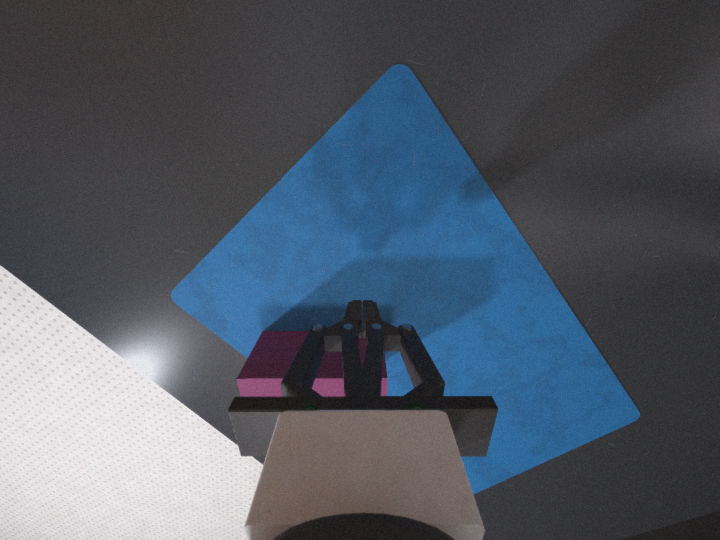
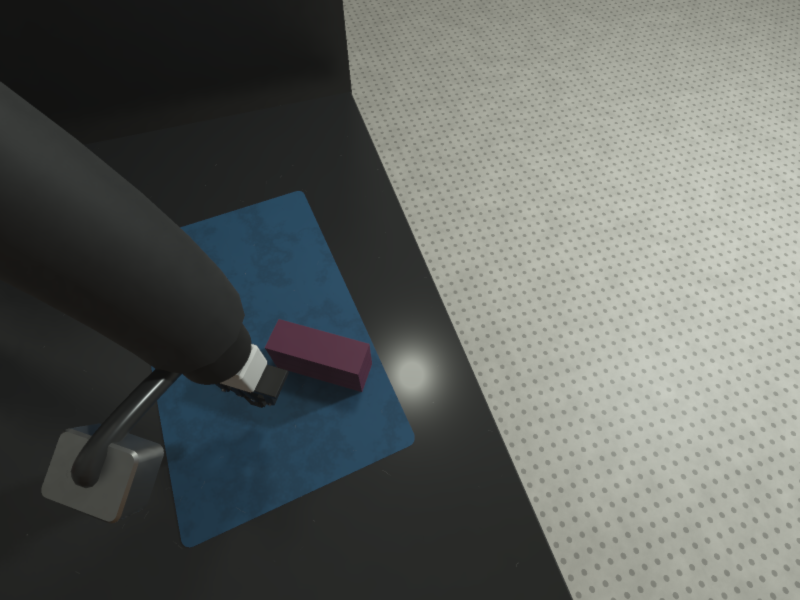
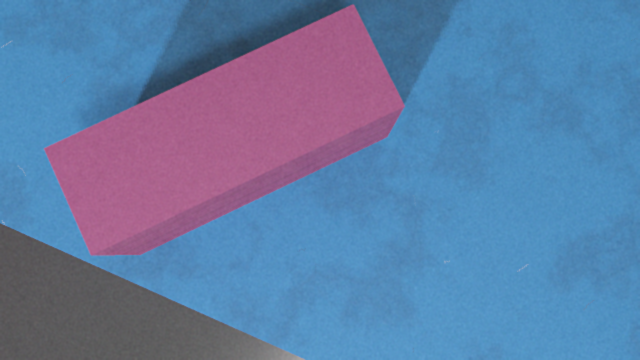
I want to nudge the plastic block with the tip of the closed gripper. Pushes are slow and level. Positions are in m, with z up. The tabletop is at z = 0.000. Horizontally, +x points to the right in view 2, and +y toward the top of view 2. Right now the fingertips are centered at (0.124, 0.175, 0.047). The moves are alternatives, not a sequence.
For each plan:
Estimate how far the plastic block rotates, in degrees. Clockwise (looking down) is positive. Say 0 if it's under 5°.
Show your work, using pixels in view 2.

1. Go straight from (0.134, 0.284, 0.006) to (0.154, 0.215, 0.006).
Center of mass: (321, 356)
Path: (292, 319) to (303, 375)
Looking along the push, its line passes 0.024 m right of the center of mass.
Pushing on the right turns it counterclockwise.
Answer: -38

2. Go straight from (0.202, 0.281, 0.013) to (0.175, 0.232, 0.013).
Center of mass: (321, 356)
Path: (350, 318) to (323, 358)
Looking along the push, its line passes 0.001 m right of the center of mass.
That leaves almost no lever to turn it.
Answer: 0

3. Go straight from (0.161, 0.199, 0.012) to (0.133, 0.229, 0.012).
Center of mass: (321, 356)
Path: (307, 388) to (284, 361)
Looking along the push, its line passes 0.031 m left of the center of mass.
Pushing on the left turns it clockwise.
Answer: 13
